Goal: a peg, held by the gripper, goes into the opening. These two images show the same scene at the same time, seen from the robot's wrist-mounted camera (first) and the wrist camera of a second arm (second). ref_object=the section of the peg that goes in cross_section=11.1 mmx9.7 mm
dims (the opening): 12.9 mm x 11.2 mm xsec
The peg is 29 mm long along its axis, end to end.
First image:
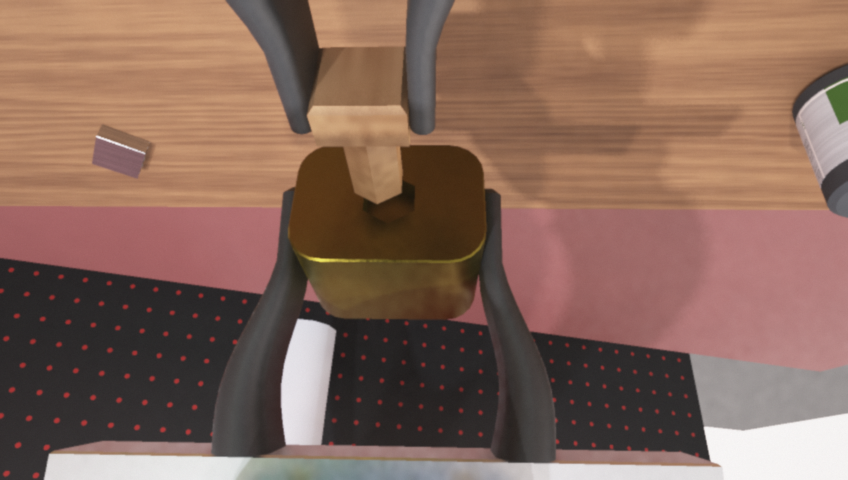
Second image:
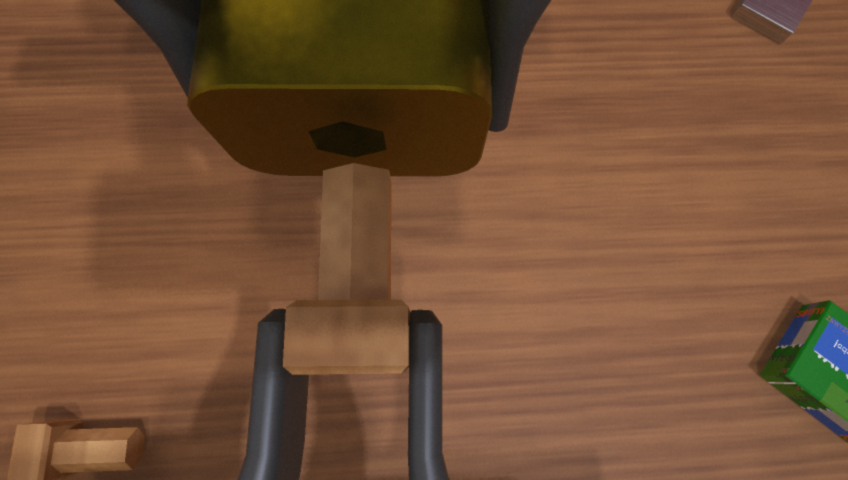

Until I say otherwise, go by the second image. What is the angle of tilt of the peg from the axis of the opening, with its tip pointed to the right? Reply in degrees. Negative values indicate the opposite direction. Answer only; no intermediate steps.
-1

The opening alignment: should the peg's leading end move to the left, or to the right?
Left
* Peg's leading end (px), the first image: (378, 182)
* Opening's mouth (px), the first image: (389, 198)
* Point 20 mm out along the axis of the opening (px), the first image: (381, 138)
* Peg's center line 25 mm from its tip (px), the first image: (363, 92)
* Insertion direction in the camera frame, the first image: [0.01, 0.50, 0.87]
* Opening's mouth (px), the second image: (348, 140)
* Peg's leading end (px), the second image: (358, 176)
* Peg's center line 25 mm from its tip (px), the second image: (354, 345)
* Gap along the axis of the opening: 5.9 mm
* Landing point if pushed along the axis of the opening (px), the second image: (360, 141)
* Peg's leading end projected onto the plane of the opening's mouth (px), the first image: (381, 197)
